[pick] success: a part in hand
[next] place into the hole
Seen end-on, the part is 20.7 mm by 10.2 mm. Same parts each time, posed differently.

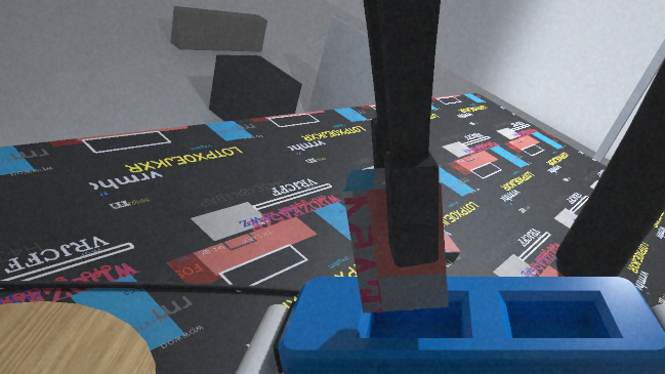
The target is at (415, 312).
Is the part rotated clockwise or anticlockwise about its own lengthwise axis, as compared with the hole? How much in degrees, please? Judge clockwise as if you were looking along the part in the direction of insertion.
anticlockwise, 3 degrees
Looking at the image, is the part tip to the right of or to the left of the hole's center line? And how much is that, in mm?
left, 2 mm
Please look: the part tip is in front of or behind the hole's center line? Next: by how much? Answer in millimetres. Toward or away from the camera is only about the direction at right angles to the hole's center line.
in front, 1 mm
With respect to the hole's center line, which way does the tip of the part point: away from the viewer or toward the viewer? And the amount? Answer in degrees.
toward, 1 degree
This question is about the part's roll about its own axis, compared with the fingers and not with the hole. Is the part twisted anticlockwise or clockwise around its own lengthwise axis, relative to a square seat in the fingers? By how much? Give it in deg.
clockwise, 11 degrees
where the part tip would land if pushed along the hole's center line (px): (406, 314)
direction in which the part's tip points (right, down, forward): [0.06, 0.90, 0.44]
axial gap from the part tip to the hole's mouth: 5 mm

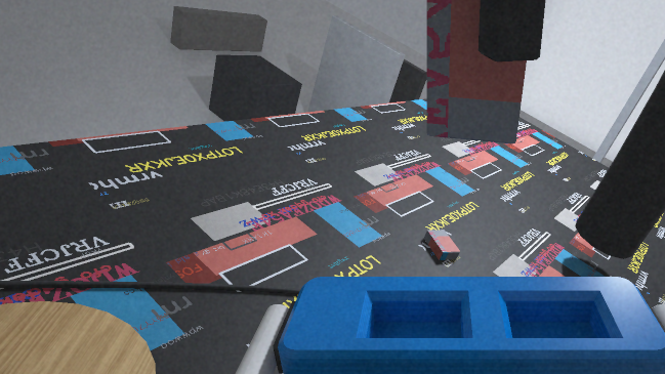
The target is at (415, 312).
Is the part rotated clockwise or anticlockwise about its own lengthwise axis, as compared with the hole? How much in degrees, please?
clockwise, 9 degrees
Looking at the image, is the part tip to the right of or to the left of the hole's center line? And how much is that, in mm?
right, 14 mm
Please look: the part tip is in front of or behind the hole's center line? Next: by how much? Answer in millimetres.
behind, 14 mm
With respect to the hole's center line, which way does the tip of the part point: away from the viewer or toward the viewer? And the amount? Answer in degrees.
away, 10 degrees
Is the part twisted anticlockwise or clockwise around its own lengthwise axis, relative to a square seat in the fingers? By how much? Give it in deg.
clockwise, 23 degrees
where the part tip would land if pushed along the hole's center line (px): (467, 280)
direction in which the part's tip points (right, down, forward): [-0.01, 0.80, 0.60]
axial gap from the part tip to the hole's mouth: 45 mm

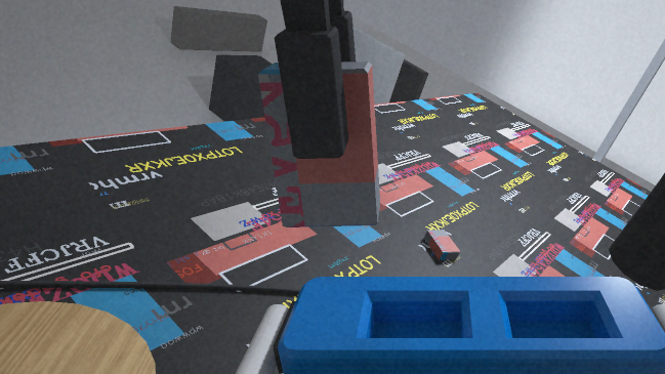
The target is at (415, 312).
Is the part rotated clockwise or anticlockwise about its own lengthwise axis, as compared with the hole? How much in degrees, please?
anticlockwise, 3 degrees
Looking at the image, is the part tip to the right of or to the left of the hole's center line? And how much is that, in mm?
left, 18 mm
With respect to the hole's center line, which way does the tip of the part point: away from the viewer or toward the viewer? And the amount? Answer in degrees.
toward, 2 degrees
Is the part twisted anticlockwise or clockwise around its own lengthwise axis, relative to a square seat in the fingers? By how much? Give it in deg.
0 degrees
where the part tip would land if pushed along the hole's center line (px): (345, 313)
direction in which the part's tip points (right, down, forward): [0.00, 0.91, 0.42]
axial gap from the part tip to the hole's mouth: 29 mm

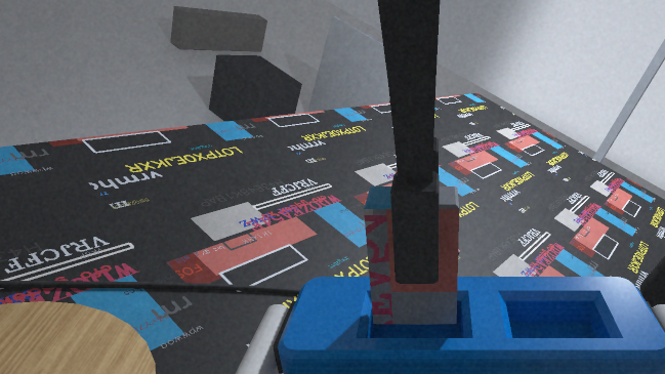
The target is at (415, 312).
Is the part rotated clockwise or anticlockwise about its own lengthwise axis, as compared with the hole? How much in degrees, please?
0 degrees
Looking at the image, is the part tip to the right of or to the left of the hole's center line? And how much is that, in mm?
0 mm
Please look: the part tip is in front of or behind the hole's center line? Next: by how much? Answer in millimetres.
0 mm
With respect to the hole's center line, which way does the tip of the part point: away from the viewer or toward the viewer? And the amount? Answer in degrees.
0 degrees
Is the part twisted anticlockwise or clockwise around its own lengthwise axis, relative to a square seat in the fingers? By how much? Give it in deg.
0 degrees
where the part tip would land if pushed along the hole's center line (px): (415, 312)
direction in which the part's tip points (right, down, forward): [0.00, 0.89, 0.45]
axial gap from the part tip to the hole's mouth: 0 mm

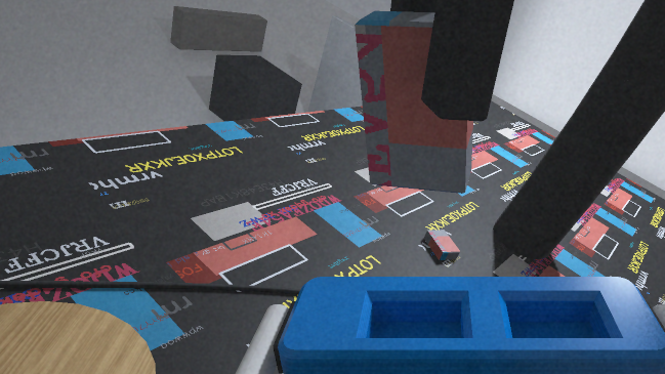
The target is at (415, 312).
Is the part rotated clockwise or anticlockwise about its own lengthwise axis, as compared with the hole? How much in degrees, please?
clockwise, 11 degrees
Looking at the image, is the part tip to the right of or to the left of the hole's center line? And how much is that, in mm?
right, 2 mm
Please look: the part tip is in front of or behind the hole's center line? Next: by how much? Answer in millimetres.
0 mm
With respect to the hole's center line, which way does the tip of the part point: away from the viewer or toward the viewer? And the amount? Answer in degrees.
away, 4 degrees
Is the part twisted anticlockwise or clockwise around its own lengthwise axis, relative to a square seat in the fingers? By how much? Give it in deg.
clockwise, 31 degrees
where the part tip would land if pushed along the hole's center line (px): (424, 312)
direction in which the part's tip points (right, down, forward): [0.01, 0.85, 0.52]
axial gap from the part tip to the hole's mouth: 38 mm
